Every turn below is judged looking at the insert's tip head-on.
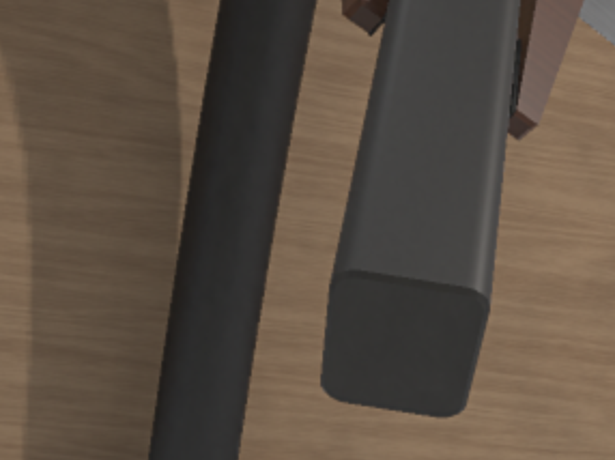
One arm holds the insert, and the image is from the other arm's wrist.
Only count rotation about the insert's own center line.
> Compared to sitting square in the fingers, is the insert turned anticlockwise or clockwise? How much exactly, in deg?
Anticlockwise, 32 deg
